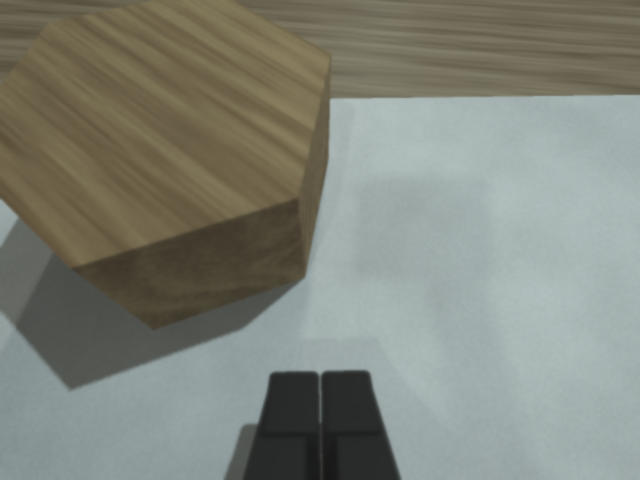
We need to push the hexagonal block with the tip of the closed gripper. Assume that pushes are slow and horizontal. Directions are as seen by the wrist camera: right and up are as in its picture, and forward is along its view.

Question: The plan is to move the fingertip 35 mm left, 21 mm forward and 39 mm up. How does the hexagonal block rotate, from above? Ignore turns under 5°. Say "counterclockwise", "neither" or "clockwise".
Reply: clockwise
